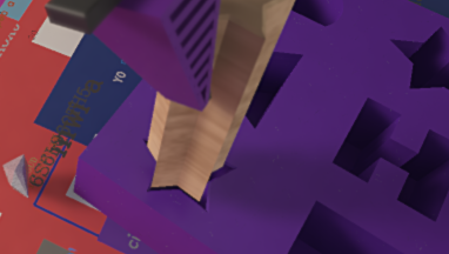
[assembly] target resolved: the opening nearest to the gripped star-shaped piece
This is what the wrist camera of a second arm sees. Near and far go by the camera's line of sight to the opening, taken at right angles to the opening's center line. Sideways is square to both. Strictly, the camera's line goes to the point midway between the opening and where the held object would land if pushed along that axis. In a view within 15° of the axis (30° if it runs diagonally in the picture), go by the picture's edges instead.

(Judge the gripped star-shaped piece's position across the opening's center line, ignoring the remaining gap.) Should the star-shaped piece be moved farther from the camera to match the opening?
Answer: Yes
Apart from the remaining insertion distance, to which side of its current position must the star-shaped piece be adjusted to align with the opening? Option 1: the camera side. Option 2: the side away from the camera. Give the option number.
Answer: 2
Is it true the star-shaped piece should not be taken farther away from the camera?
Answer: No
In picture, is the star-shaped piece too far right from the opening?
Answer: No
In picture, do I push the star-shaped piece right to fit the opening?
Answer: Yes
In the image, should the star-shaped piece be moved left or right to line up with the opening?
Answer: Right
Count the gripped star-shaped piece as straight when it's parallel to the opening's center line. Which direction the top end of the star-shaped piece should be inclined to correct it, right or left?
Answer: It should be inclined to the right.
